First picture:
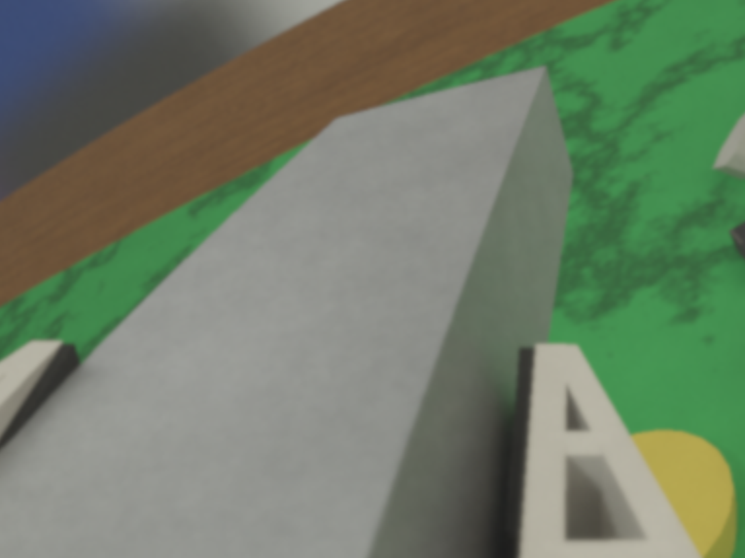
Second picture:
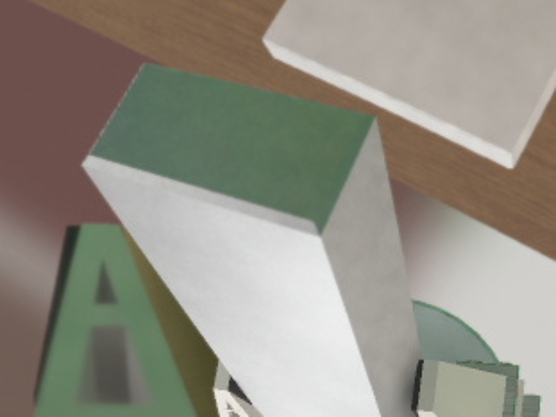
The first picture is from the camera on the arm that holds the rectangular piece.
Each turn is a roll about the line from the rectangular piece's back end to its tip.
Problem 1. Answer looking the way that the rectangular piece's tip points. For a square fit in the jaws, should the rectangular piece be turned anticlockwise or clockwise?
Clockwise
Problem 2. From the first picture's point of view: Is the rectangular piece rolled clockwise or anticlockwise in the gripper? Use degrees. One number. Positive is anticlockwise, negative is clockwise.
14
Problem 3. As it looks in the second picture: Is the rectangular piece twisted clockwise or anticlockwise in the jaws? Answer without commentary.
Clockwise
